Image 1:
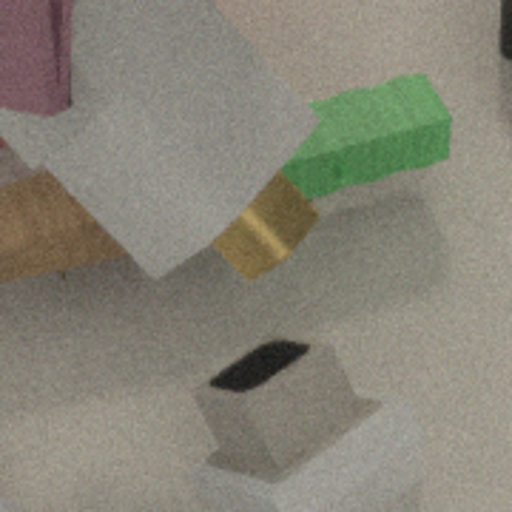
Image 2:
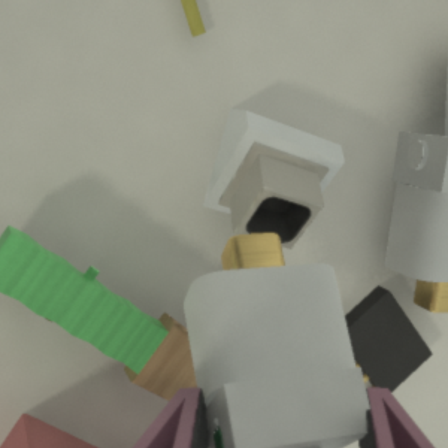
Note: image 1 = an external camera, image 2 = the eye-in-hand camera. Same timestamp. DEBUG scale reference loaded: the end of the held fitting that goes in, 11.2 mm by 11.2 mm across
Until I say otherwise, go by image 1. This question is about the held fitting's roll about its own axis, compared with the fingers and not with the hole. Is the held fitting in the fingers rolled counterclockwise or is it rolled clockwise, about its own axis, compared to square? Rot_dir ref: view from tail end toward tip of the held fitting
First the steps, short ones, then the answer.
Across its tip, its midline runs from [265, 272] to [303, 226]
Square in the fingers, that would run from [272, 267] to [297, 230]
So it's rolled about 16° clockwise
So: clockwise
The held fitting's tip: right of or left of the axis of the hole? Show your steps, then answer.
Tip at [285, 248], hole at [259, 365]
Gap along the axis ≈ 13.2 mm
Pushed straight in, it lands at [323, 329]
Its miss has a component of 73.2 px right
Scale that way ≈ 7.07 px/mm
Offset = 73.2 / 7.07 = 10.4 mm
So: right
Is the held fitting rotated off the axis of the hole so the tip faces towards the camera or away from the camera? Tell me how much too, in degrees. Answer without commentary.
towards, 7 deg
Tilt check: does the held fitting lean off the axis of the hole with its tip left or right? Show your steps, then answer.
Tip at [285, 248]
30 mm back along its center line: [137, 92]
If it were straight, that would be at [194, 57]
The difference has a component of 66.5 px left
At about 7.31 px/mm, that's 66.5 / 7.31 = 9.1 mm
Its tail end leans asin(9.1 / 30) = 18° that way, so its tip points right
So: right
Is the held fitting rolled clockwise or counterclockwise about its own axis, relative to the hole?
counterclockwise
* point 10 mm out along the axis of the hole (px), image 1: [229, 304]
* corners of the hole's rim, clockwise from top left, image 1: [205, 384], [269, 339], [314, 346], [248, 392]
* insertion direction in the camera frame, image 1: [0.41, 0.87, 0.28]
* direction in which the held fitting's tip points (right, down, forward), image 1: [0.68, 0.72, 0.15]
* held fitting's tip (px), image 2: [249, 245]
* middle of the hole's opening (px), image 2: [278, 220]
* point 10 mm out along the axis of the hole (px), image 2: [283, 253]
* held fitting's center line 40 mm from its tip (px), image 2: [285, 429]
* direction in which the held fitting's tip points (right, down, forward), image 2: [-0.19, -0.95, 0.25]
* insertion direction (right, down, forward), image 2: [-0.12, -0.83, 0.55]
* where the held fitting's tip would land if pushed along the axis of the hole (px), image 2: [243, 200]
